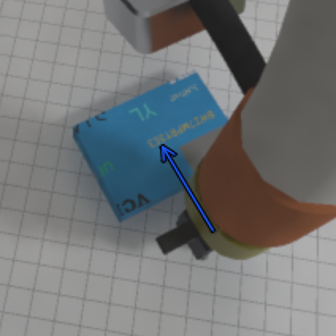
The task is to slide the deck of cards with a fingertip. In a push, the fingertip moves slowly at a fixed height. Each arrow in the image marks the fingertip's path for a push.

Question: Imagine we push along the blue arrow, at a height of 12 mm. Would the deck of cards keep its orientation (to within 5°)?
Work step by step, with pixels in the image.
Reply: The push goes from [213, 230] to [162, 146].
In the image, it goes mostly up.
The center of mass is at [158, 143].
The push's line passes through the center of mass.
Pushing up, through the center of mass, slides it with almost no turn.
Answer: Yes
